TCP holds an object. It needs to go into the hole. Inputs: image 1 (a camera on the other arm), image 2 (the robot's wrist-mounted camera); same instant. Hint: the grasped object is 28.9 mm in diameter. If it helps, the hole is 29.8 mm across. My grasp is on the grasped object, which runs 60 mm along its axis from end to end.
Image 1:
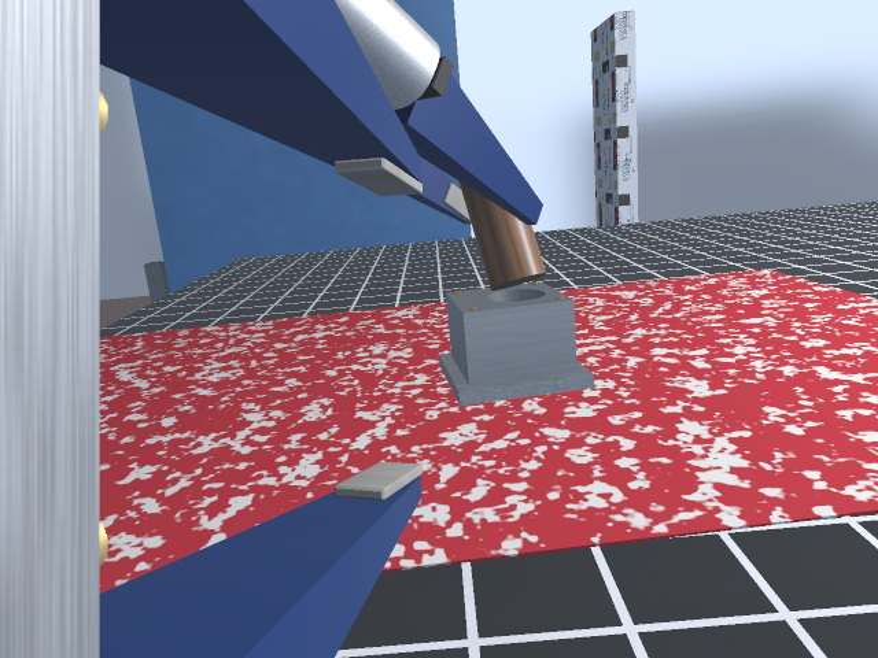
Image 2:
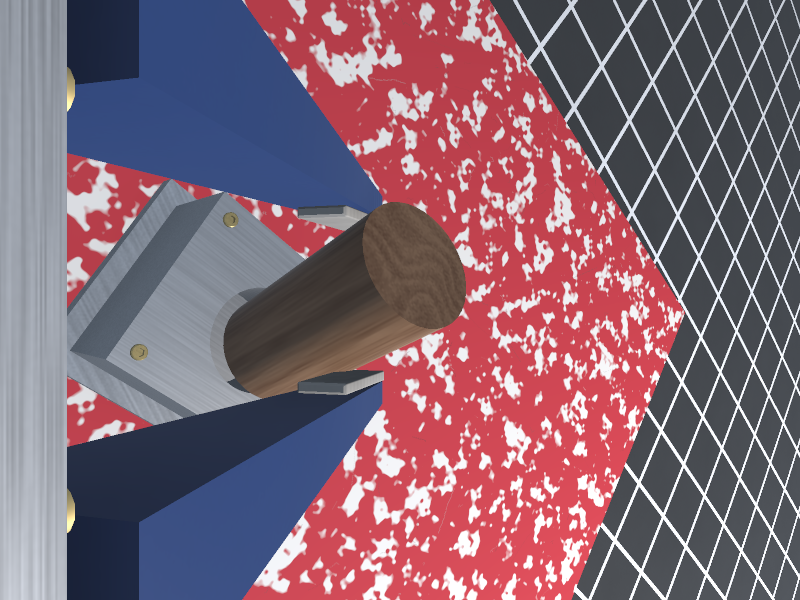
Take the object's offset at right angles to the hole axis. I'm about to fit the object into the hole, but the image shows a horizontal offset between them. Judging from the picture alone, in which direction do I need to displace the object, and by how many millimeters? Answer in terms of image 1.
Left, 1.5 mm.

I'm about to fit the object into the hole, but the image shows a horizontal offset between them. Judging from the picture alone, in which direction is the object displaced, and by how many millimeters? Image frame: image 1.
Right, 1.5 mm.

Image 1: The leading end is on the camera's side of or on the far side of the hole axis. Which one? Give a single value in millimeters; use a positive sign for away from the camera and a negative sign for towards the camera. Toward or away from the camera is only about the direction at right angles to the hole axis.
-1.5

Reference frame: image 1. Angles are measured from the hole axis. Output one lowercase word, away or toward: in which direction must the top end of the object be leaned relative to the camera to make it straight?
toward

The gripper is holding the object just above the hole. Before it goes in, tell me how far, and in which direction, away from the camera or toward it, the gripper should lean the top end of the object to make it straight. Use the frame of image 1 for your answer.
17 degrees, toward the camera

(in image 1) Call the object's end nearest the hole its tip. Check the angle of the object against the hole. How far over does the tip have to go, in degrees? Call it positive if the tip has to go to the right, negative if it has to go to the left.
-13°
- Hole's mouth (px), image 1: (516, 295)
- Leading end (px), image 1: (518, 282)
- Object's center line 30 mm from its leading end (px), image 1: (501, 225)
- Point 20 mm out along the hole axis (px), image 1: (513, 256)
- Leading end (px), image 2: (272, 349)
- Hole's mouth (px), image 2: (260, 340)
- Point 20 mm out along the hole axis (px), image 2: (297, 344)
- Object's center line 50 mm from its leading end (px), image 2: (387, 281)
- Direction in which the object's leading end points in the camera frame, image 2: [-0.64, 0.35, 0.68]
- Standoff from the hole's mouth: 7.0 mm
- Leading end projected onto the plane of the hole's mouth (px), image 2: (260, 348)
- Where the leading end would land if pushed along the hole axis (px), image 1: (519, 295)

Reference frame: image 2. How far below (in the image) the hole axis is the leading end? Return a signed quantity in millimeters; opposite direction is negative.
2.1

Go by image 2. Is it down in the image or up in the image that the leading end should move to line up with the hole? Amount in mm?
Up, 2.1 mm
